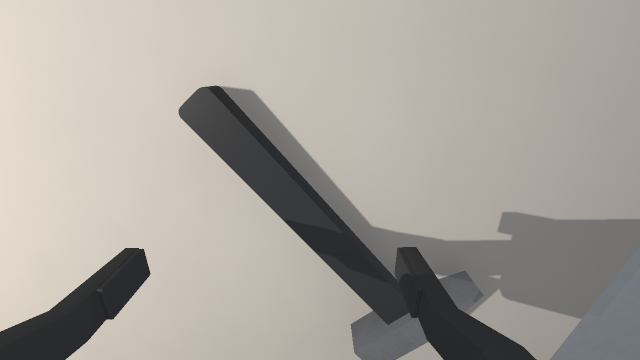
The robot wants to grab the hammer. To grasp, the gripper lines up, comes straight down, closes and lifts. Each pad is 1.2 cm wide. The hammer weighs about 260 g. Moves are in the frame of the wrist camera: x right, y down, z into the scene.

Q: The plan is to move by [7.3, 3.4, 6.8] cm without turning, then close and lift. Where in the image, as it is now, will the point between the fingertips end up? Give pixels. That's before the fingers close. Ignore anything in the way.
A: [409, 284]

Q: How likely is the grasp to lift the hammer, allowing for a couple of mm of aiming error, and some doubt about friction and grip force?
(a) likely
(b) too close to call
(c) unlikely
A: a
